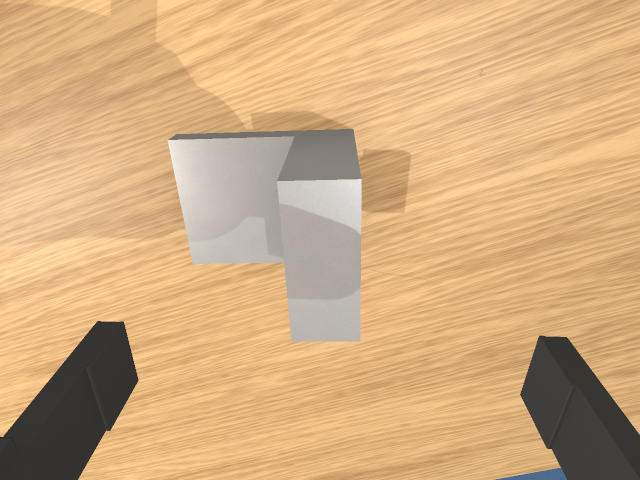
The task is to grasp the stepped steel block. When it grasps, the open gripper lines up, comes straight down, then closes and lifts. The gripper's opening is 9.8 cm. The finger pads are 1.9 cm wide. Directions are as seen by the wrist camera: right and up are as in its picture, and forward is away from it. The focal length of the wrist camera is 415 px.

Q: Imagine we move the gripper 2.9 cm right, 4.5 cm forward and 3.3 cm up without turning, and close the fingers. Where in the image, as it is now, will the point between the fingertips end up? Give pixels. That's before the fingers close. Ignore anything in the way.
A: [408, 231]

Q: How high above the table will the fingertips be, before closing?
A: 4.2 cm

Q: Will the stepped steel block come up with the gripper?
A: Yes

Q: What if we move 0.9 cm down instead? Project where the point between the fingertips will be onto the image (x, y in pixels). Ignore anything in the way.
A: [327, 395]

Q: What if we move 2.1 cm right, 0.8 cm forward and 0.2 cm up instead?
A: [405, 344]

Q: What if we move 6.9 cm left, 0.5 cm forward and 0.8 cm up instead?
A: [59, 322]

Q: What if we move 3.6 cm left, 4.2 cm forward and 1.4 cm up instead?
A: [221, 284]

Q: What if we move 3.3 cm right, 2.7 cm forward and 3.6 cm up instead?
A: [430, 218]

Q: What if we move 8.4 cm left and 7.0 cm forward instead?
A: [122, 310]

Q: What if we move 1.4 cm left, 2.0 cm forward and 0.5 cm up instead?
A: [278, 322]

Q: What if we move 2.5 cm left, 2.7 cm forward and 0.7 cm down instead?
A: [244, 356]
